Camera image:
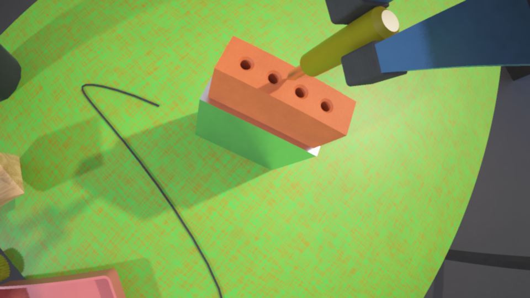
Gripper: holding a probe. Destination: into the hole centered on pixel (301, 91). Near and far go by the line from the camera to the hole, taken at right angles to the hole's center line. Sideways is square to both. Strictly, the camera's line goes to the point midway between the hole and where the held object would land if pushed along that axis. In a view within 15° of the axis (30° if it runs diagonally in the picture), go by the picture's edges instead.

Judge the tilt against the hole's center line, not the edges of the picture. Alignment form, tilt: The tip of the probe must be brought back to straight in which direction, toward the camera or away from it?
The tip must be brought back 6° toward the camera.
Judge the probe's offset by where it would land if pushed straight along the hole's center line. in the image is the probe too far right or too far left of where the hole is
too far left
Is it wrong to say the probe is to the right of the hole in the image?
Yes
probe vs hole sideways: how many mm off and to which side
9.5 mm, left
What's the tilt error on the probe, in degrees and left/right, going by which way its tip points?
8° left
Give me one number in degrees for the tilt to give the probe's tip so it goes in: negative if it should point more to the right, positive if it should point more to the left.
-8°
